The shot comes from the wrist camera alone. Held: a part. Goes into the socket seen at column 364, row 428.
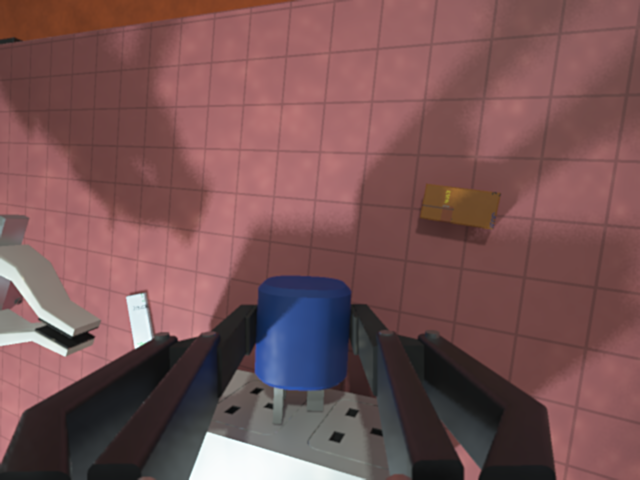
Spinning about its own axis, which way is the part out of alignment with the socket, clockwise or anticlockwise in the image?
It's out anticlockwise.
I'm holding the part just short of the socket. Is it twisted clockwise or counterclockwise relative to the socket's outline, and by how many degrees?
Counterclockwise, 23 degrees.
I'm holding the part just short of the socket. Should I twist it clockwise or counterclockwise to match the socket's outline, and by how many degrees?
Clockwise, 23 degrees.
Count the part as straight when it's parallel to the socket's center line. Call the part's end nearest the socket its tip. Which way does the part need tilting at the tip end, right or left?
Right
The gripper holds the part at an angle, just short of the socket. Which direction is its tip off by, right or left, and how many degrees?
Left, 2 degrees
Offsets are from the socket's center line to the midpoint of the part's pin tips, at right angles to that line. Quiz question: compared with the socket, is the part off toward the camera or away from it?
Away from it
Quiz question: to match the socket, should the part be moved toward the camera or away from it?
Toward it
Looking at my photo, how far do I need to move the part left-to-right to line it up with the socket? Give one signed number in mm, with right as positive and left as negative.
+31.0 mm
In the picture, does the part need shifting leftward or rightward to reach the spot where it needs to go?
It needs shifting rightward.
